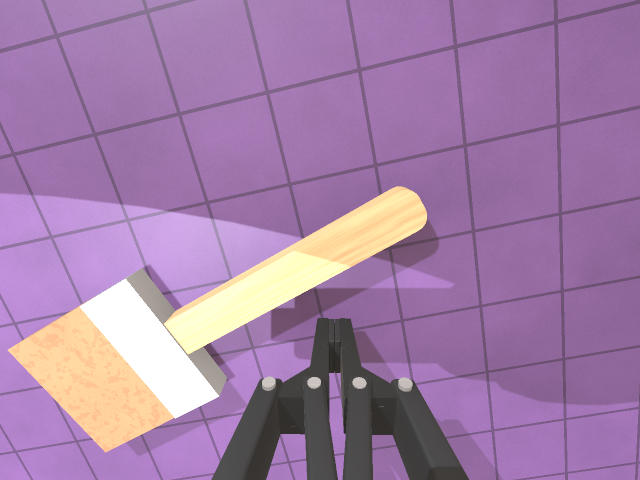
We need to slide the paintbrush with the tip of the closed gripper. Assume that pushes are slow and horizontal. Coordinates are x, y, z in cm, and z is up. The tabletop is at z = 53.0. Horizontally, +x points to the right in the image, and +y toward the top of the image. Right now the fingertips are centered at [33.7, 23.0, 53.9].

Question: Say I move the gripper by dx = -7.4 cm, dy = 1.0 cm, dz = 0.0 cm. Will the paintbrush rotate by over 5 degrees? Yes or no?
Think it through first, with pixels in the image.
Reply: The push goes from [333, 333] to [169, 312].
In the image, it goes mostly left.
The center of mass is at [177, 334]. Projected to the push's height, it's at [174, 337].
The push's line passes above the center of mass.
Pushing left, above the center of mass, turns it counterclockwise.
Answer: Yes
